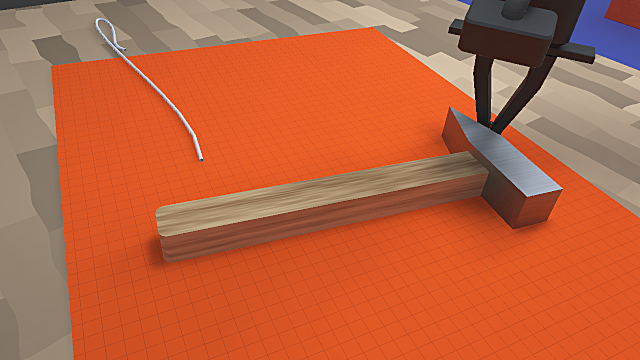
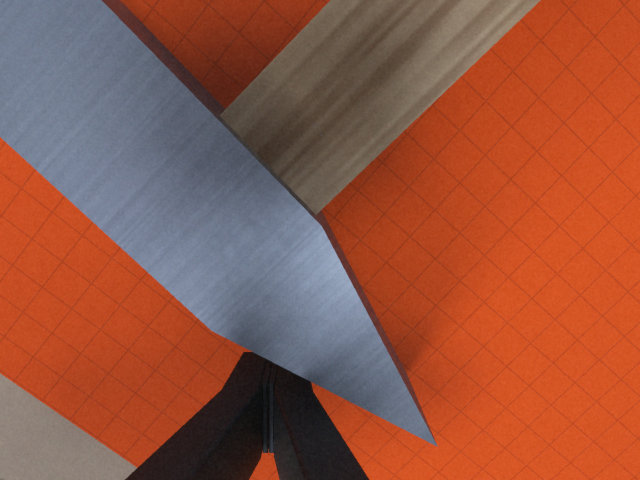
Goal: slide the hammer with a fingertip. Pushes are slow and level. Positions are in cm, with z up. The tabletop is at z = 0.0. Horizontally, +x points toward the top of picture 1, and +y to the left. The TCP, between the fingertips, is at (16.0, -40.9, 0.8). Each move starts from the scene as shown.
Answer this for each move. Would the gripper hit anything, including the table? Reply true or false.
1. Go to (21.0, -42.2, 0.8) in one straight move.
false
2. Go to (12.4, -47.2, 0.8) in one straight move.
false
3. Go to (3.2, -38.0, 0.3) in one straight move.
true
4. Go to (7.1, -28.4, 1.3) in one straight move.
true
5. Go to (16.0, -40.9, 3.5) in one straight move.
false
